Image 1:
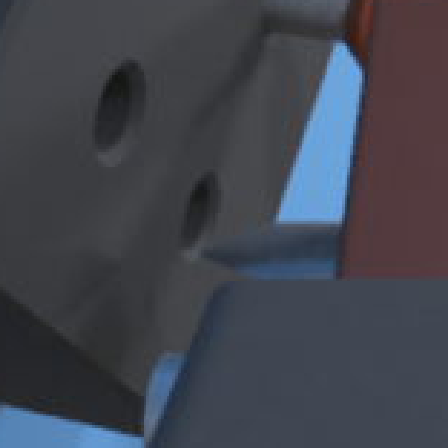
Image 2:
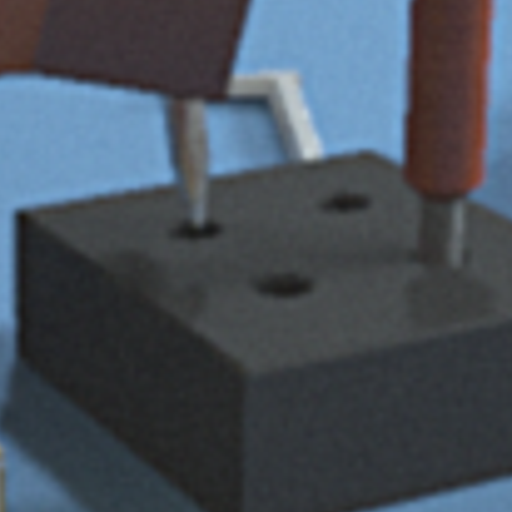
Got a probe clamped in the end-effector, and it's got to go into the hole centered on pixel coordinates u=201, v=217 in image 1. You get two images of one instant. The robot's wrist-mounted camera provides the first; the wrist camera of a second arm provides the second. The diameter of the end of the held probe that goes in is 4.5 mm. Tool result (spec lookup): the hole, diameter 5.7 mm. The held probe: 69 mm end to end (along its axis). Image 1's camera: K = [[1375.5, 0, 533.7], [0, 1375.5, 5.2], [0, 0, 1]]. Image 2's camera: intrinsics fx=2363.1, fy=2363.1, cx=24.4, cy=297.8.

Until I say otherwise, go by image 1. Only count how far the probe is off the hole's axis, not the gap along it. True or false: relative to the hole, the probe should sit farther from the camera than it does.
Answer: True

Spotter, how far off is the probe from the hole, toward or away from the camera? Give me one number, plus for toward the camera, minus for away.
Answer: +9.7 mm

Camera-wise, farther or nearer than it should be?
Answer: Nearer

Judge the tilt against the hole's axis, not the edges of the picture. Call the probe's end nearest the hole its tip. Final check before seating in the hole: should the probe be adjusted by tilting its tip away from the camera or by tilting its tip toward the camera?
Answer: It should be adjusted by tilting its tip 21.0° toward the camera.

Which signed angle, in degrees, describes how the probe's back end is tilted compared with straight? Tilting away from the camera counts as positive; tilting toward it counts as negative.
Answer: -21.0°

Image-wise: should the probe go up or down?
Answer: Up

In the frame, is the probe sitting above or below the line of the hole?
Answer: Below

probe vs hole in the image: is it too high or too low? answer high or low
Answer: low

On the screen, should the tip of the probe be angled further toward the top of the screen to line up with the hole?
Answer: Yes

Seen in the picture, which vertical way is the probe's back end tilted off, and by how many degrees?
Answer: Up, 8.8°
